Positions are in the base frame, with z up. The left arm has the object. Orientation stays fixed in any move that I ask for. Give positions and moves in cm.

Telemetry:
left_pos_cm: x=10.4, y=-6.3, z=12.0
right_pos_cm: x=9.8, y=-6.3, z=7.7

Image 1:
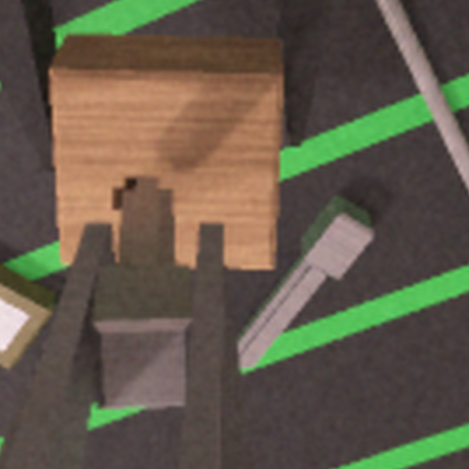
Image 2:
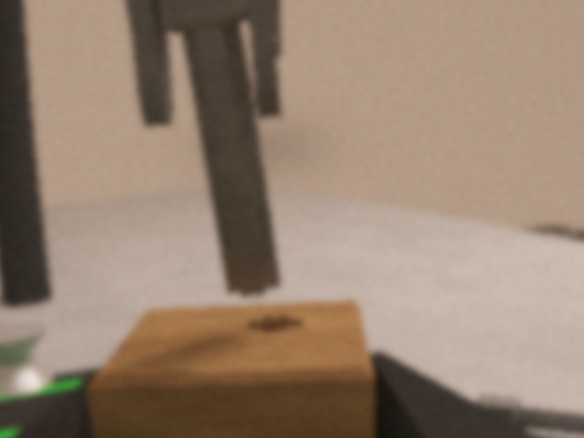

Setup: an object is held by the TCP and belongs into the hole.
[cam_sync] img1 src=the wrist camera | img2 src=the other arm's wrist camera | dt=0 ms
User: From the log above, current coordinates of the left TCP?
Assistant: x=10.4, y=-6.3, z=12.0
